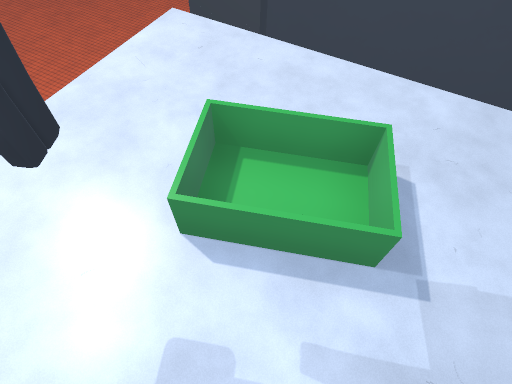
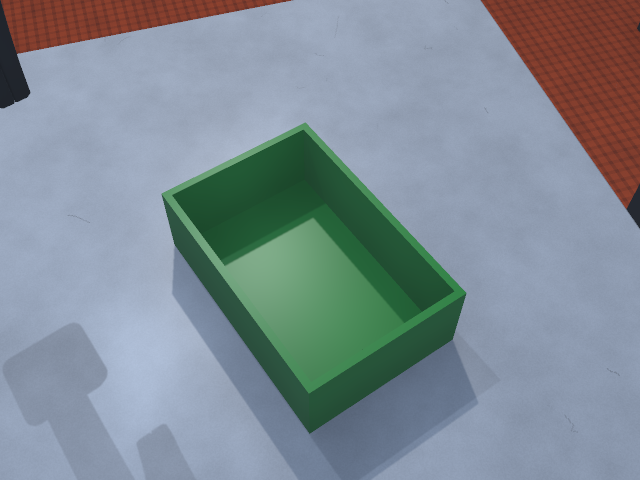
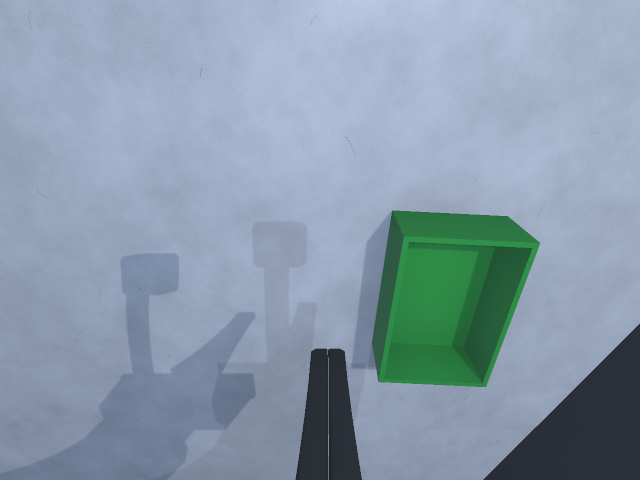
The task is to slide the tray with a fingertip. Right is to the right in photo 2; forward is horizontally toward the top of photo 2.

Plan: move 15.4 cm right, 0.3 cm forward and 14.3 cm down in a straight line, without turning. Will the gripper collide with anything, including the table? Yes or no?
Yes
